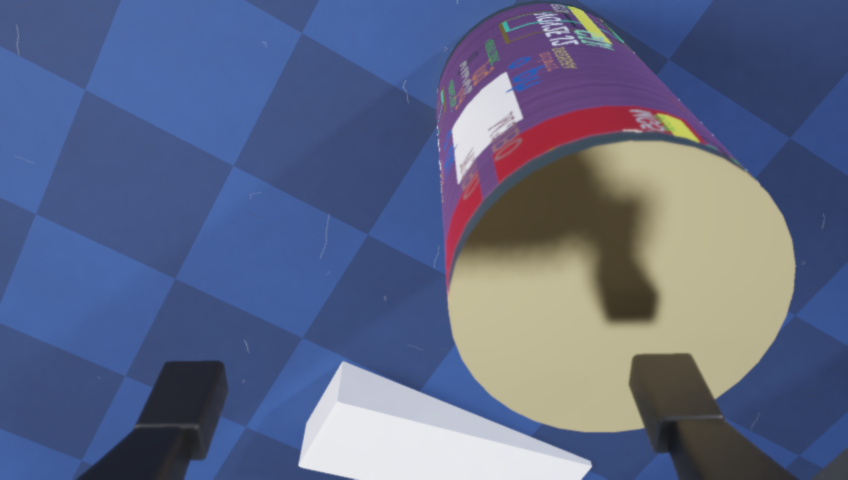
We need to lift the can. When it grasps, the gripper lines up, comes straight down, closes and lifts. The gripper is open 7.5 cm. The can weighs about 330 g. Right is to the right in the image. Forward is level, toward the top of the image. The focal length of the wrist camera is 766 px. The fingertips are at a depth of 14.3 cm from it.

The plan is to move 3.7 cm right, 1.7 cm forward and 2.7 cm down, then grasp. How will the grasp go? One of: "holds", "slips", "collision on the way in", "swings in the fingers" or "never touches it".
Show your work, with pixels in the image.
Open fingertips: (426, 231) and (788, 225)
Their height above the table: 10.5 cm
Way in: clear.
The fingers overlap it by 1.7 cm from their tips.
Width at the pads: 6.4 cm
Once gripped, the pads press on it about 10° from head-on.
Weight: about 330 g
Center of mass: (566, 175), 0.7 cm horizontally from the middle of where it's gripped
The pads can hold that.
Answer: holds
